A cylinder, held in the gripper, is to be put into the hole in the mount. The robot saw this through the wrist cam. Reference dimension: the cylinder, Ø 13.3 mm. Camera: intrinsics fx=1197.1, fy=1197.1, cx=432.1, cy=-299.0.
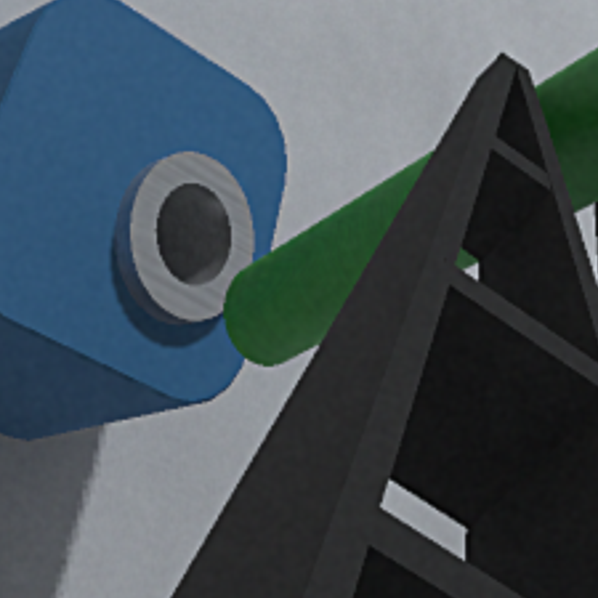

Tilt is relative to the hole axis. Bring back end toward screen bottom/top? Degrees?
Toward screen bottom, 8.3°
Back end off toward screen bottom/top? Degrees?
Toward screen top, 8.3°
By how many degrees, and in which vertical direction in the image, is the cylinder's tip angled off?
8.3° down
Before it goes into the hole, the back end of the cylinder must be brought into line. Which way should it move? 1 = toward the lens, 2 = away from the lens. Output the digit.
2
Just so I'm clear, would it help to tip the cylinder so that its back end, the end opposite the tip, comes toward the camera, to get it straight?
No
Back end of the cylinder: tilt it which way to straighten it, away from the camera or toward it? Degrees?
Away from the camera, 10.4°
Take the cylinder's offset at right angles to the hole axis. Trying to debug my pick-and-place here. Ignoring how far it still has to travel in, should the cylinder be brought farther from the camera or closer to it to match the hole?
Farther
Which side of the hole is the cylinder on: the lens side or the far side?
the lens side
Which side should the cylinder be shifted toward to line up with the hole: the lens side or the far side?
the far side
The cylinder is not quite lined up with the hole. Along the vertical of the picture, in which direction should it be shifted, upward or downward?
Upward
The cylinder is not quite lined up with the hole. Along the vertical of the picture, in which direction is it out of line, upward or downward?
Downward
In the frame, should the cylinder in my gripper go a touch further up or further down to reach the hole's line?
up
